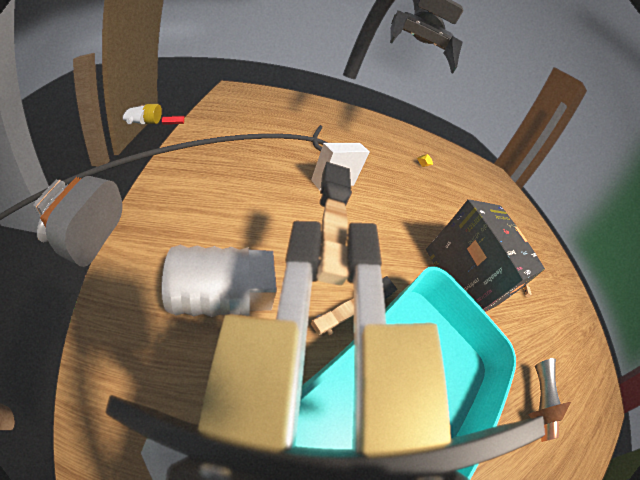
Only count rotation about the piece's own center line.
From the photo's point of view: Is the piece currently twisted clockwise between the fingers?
Yes
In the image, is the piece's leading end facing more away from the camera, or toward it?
Away
